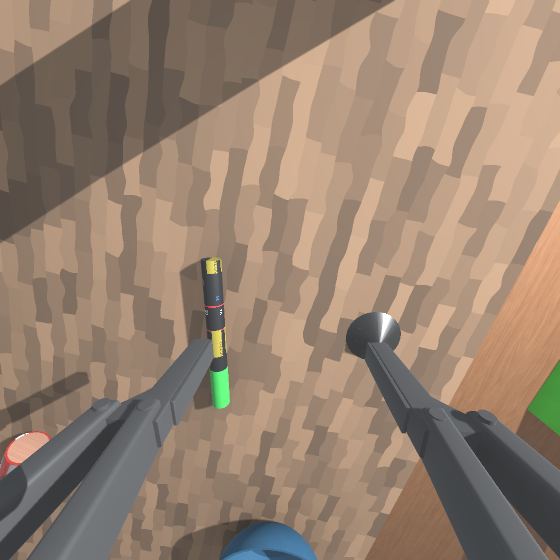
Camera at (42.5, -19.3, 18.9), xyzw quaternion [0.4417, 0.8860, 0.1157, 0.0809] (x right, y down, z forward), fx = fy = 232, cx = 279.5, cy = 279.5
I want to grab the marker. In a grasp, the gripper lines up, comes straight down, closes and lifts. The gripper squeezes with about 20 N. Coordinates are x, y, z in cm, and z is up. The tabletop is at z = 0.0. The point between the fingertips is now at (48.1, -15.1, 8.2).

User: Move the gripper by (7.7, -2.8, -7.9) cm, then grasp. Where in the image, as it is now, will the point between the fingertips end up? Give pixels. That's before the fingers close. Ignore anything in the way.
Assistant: (213, 342)

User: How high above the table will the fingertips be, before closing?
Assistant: 0.2 cm

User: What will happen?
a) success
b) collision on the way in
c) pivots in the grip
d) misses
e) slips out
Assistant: a
